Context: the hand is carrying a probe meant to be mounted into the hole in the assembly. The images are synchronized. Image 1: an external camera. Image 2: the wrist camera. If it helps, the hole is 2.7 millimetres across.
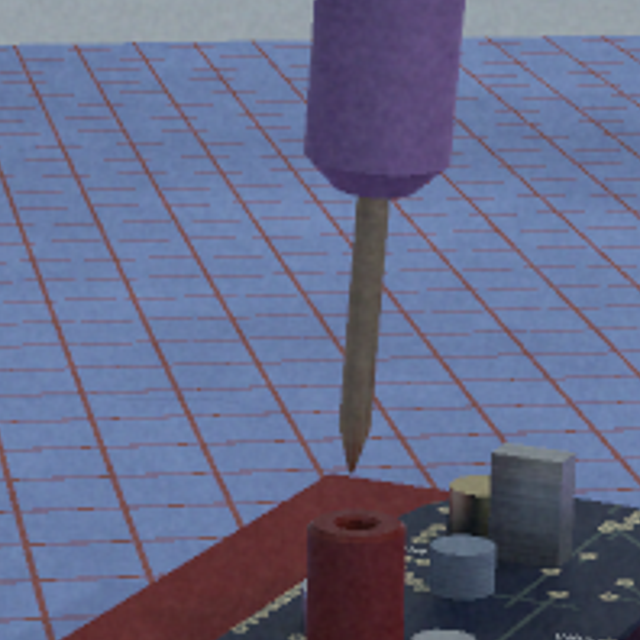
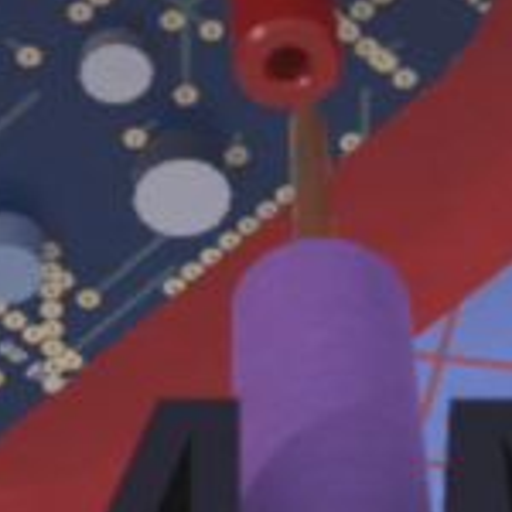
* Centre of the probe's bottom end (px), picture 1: (351, 472)
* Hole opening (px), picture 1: (356, 522)
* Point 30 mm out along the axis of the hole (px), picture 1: (366, 67)
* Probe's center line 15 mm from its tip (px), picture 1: (369, 251)
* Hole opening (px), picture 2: (289, 67)
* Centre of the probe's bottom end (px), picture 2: (305, 95)
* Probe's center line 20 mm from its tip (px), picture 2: (319, 298)
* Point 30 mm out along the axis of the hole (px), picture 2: (329, 406)
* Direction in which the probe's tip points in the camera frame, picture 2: [-0.01, -0.45, 0.89]
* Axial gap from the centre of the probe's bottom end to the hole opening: 4 mm
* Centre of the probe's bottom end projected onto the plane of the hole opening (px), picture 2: (301, 59)
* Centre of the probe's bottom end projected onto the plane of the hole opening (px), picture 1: (349, 525)
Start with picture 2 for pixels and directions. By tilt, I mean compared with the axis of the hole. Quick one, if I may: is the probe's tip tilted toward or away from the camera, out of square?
Away
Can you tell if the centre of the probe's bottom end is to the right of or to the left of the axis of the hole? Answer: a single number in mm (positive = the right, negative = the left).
1
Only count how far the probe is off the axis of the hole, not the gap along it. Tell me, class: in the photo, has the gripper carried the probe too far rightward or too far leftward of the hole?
It has carried it too far rightward.
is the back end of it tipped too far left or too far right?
left
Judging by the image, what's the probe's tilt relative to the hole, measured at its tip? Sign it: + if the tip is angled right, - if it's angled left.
2°
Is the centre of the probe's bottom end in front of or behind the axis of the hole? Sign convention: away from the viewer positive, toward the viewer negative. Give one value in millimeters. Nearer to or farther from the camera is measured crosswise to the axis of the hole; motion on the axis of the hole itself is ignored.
0
